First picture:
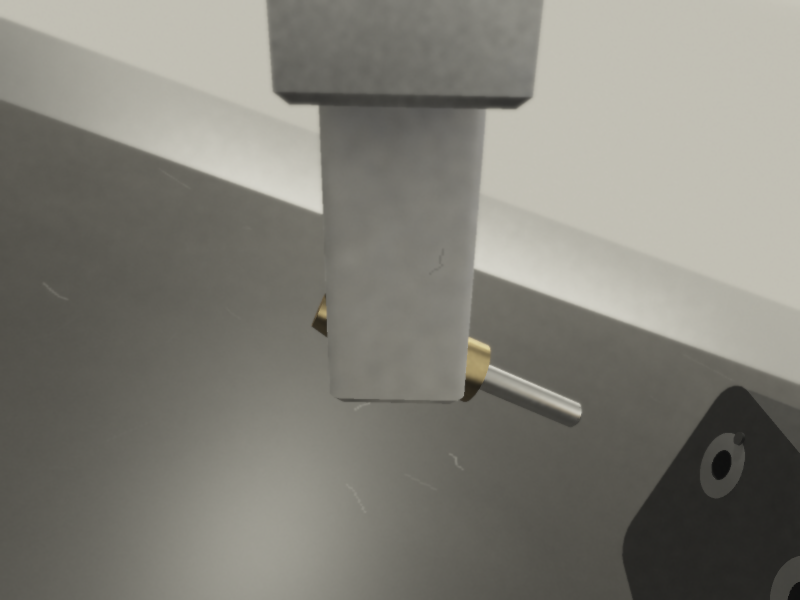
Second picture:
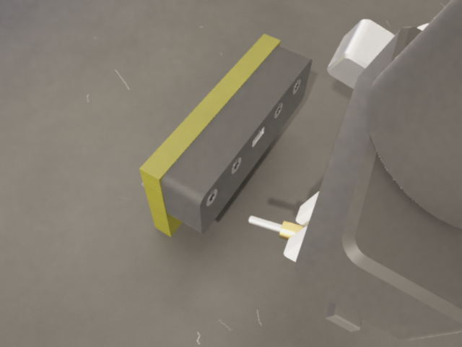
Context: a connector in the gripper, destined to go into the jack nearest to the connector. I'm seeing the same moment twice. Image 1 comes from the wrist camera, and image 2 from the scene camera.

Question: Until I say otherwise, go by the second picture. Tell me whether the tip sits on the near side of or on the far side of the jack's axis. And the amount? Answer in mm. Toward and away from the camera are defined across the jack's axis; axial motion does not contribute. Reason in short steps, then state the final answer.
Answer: The second picture: tip at [249, 218], jack at [212, 197]
The first picture: tip at [576, 416], jack at [721, 465]
Let g be the gap along the axis, d the offset away from the second picture's camera, and s the offset downward in the second picture
s ≈ 0.2 mm
In the second picture it looks 22.5 mm out along the axis: 0.96 g + 0.29 d = 22.5
In the first picture it looks 1.3 mm across the axis (down is positive): 1.0 d = 1.3
Solving: g = 23.0 mm, d = 1.3 mm
Answer: Far side, 1.3 mm

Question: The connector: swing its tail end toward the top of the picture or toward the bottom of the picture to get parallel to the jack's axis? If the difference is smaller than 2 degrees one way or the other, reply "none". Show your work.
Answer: Tip at [249, 218]
20 mm back along its center line: [286, 230]
If it were straight, that would be at [283, 237]
The difference has a component of 8.0 px toward the top of the picture
At about 1.97 px/mm, that's 8.0 / 1.97 = 4.1 mm
Its tail end leans asin(4.1 / 20) = 12° that way, so its tip points toward the bottom of the picture
Answer: Down

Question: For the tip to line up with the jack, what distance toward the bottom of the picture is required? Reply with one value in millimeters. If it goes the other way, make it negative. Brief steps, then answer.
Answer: Tip at [249, 218], jack at [212, 197]
Gap along the axis ≈ 23.2 mm
Pushed straight in, it lands at [212, 198]
Its miss has a component of 0.3 px toward the bottom of the picture
Scale that way ≈ 1.87 px/mm
Offset = 0.3 / 1.87 = 0.2 mm
Answer: -0.2
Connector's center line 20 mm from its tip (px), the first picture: [463, 367]
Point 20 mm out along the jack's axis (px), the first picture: [599, 416]
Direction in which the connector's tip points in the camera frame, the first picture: [0.90, 0.40, 0.17]
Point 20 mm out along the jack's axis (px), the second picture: [243, 215]
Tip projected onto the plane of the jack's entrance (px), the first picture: [718, 472]
